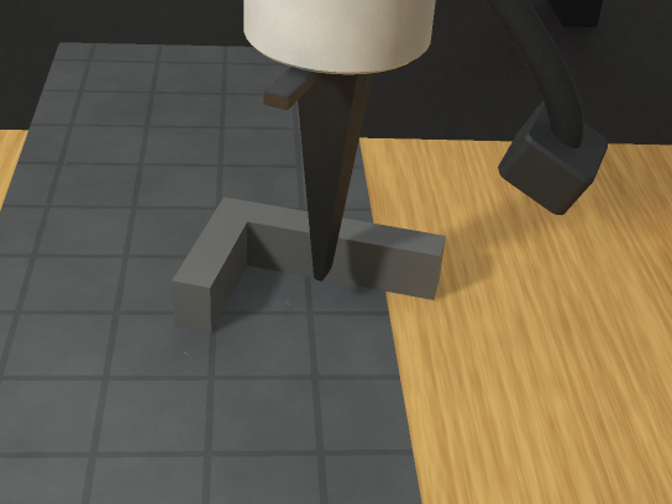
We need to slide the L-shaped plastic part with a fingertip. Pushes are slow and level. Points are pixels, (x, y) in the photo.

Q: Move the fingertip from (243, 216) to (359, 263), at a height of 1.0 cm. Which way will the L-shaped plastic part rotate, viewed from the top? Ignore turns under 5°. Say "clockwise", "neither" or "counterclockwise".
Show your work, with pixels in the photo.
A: In the photo, it goes mostly right.
The center of mass is at (290, 255). Projected to the push's height, it's at (289, 263).
The push's line passes above the center of mass.
Pushing right, above the center of mass, turns it clockwise.
Answer: clockwise
